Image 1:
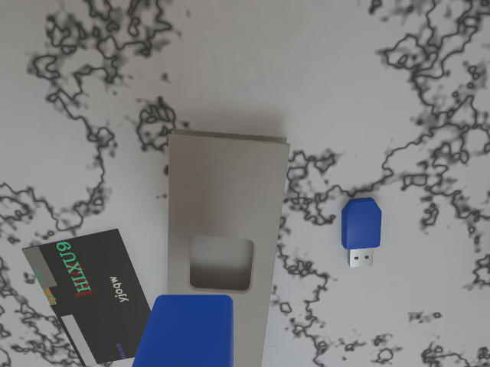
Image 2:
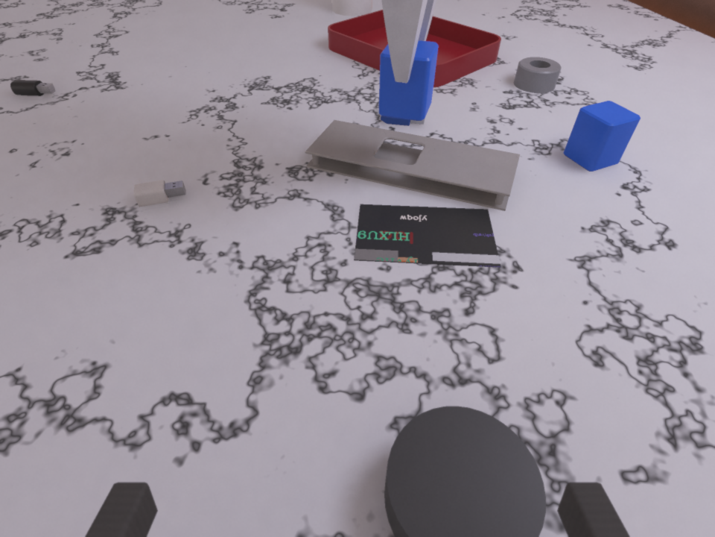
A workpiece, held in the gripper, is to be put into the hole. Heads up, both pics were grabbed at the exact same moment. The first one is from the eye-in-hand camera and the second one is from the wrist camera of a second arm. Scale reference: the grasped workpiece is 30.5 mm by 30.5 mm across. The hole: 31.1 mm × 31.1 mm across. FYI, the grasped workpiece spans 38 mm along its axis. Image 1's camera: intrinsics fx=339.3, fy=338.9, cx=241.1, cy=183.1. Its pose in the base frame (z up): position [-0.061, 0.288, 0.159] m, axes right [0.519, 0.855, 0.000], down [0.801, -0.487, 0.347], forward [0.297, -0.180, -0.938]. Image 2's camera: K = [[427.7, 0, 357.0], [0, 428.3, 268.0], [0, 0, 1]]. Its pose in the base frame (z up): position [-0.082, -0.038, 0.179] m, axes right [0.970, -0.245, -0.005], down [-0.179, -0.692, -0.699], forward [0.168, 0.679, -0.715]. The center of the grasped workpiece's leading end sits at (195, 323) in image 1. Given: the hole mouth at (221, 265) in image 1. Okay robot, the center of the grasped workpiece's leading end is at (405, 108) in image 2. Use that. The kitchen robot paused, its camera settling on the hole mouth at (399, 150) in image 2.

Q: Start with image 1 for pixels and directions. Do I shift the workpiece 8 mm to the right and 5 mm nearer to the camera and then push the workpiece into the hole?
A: No. Turn the workpiece 5° clockwise, as seen from its rear end. Then make that move, and push it straight in.
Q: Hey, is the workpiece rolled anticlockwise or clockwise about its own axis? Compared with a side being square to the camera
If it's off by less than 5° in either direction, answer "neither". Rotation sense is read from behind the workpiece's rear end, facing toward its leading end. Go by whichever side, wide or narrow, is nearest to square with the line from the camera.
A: anticlockwise
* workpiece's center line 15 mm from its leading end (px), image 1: (190, 353)
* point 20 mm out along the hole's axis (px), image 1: (218, 291)
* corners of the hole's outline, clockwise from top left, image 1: (190, 235), (254, 240), (249, 292), (189, 288)
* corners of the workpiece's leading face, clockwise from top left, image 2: (389, 97), (430, 102), (422, 121), (379, 115)
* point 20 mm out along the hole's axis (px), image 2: (401, 124)
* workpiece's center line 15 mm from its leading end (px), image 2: (407, 86)
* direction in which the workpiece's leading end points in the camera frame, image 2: [0.01, 0.70, 0.72]
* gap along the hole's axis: 36 mm
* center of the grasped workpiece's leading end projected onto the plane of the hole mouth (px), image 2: (401, 156)
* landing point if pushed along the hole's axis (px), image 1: (204, 271)
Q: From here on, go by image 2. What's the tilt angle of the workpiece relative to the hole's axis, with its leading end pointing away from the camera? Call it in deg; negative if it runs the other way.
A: 0
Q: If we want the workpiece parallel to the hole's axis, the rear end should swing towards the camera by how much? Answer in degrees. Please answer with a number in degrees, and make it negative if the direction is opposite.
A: 0
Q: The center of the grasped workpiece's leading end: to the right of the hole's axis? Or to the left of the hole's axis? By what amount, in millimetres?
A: right, 2 mm
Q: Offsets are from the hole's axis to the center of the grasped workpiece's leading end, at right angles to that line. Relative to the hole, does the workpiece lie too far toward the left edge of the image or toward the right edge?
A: It lies too far toward the right edge.
